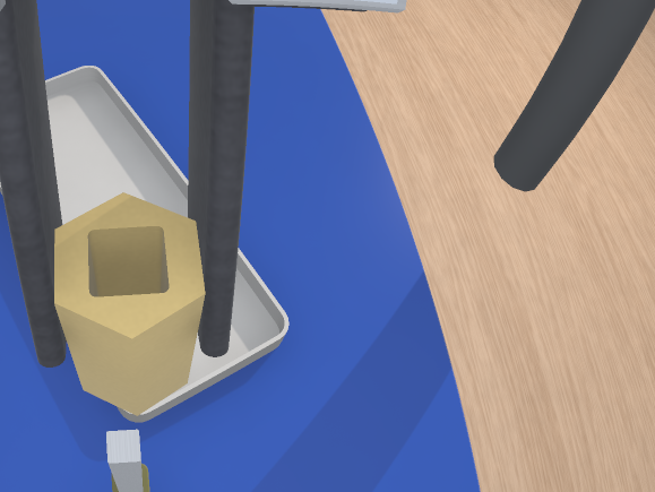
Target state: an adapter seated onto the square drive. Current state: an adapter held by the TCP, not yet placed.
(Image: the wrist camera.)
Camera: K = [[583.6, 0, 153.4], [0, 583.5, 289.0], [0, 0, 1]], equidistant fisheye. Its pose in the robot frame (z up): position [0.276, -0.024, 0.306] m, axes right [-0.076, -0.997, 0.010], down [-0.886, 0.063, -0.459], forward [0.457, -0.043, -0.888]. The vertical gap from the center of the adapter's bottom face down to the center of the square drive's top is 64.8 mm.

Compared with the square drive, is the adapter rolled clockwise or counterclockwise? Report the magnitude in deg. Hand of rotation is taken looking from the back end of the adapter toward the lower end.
0 degrees
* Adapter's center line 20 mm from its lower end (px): (130, 312)
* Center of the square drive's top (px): (123, 446)
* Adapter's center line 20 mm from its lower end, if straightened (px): (130, 312)

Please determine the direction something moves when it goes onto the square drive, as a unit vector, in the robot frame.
[0.00, 0.00, -1.00]

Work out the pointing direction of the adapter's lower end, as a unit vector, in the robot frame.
[0.00, 0.00, -1.00]
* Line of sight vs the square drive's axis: 12 degrees

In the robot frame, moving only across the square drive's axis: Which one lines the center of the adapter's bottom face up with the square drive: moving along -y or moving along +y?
+y
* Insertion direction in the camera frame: [-0.01, 0.46, 0.89]

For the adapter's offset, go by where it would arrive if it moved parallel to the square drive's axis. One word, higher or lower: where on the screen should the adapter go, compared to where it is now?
lower

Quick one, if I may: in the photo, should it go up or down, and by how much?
Down, 2 mm

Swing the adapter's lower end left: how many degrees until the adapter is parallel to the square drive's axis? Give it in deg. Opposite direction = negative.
0
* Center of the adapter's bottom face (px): (133, 359)
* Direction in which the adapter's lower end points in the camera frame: [-0.01, 0.46, 0.89]
